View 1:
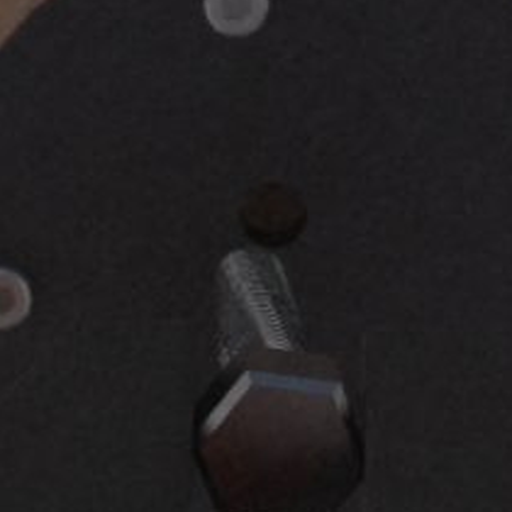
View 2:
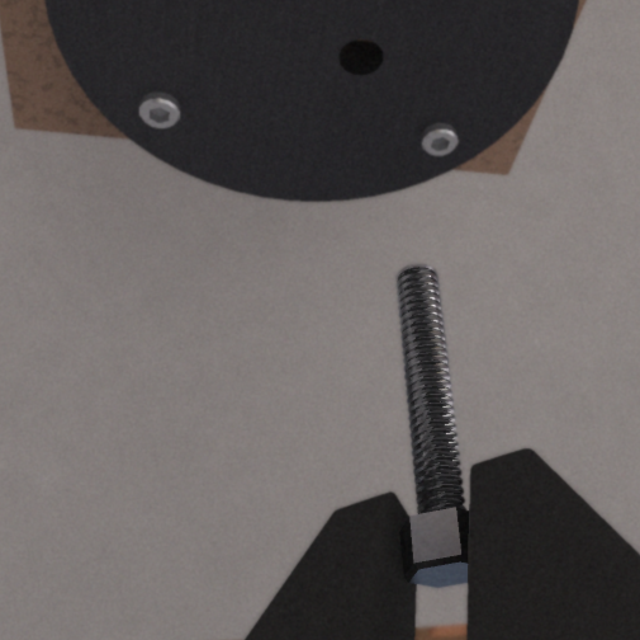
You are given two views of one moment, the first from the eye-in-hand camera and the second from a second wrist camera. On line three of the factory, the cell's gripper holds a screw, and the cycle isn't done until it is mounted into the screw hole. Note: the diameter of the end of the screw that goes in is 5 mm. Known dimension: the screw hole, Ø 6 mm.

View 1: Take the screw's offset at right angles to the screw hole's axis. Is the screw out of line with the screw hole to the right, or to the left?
left
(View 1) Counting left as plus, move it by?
-2.2 mm
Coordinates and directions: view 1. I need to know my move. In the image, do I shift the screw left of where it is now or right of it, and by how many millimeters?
Right of it, 2.2 mm
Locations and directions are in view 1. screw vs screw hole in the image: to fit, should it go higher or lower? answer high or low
low
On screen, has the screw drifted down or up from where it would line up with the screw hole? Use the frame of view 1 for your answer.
Up
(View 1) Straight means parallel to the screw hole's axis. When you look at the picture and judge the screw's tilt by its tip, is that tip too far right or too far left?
The tip is too far left.
